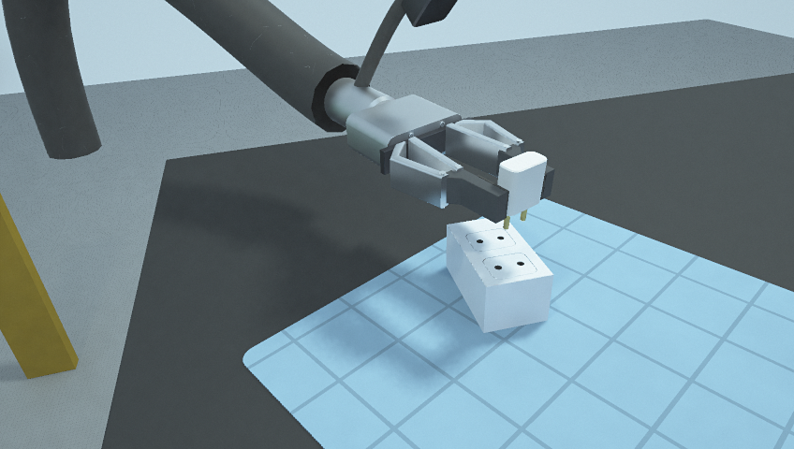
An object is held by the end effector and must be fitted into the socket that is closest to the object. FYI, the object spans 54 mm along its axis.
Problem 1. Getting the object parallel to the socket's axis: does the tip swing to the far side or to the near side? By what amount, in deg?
near side, 2°
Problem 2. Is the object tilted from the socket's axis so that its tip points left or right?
left
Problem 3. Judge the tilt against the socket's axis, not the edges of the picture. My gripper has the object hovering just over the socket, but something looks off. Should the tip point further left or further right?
Further right.
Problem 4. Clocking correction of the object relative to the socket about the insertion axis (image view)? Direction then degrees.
CW 24 deg
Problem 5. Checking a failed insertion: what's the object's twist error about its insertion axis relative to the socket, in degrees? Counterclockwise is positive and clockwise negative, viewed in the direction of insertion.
24°
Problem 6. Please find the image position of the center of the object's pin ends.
[514, 224]
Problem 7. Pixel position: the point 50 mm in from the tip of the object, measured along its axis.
[523, 165]
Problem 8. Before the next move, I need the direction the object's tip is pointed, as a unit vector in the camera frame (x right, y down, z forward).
[0.00, 0.83, 0.55]
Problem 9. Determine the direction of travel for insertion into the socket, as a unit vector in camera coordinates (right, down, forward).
[0.04, 0.86, 0.51]
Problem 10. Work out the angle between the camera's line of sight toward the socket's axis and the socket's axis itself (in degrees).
55°
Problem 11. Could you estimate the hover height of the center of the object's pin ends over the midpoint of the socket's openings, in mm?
38.3 mm
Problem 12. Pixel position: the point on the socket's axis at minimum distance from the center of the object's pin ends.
[512, 224]
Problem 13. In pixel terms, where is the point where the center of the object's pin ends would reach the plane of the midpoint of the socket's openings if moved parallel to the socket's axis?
[510, 265]
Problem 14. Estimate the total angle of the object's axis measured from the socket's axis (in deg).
4°
